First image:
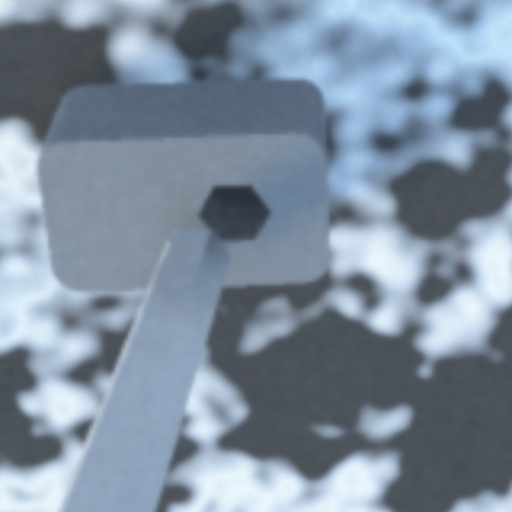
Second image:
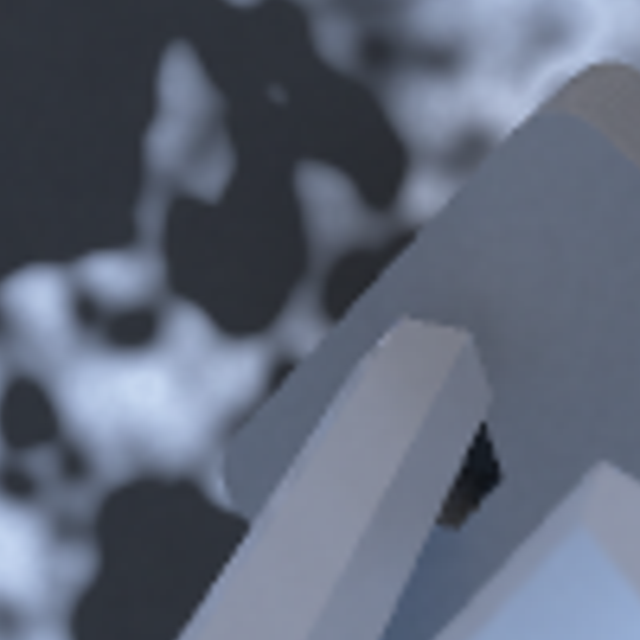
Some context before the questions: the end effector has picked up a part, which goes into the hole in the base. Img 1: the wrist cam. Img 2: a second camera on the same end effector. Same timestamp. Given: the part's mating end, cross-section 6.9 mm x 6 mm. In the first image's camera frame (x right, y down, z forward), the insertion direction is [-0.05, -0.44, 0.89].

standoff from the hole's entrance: 2 mm
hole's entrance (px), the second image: (434, 462)
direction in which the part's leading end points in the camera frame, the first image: [0.02, -0.38, 0.93]
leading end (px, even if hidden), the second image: (425, 380)
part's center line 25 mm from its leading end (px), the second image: (321, 566)
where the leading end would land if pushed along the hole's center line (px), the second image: (437, 366)

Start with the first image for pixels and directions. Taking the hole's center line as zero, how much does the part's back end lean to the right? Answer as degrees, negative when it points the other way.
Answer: -5

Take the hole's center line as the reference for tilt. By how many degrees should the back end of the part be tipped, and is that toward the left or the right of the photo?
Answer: 5°, toward the right.
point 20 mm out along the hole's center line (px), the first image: (221, 329)

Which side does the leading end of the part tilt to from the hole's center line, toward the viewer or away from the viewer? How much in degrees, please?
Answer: away, 3°

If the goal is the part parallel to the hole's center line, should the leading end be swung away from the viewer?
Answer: no

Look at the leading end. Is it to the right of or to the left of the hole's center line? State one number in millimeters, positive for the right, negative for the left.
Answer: -3
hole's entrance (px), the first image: (234, 213)

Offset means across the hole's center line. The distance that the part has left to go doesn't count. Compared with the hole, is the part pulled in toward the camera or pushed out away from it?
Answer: Pushed out

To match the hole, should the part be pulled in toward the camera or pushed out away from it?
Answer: Pulled in
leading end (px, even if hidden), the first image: (196, 254)
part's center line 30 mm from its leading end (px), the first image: (134, 431)
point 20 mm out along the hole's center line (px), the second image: (311, 616)
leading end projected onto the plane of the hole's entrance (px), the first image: (198, 243)

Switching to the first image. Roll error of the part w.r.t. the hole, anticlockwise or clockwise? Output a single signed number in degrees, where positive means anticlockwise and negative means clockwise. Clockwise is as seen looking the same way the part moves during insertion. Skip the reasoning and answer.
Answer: 0

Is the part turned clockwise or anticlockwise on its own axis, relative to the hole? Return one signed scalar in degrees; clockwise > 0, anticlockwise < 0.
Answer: 0
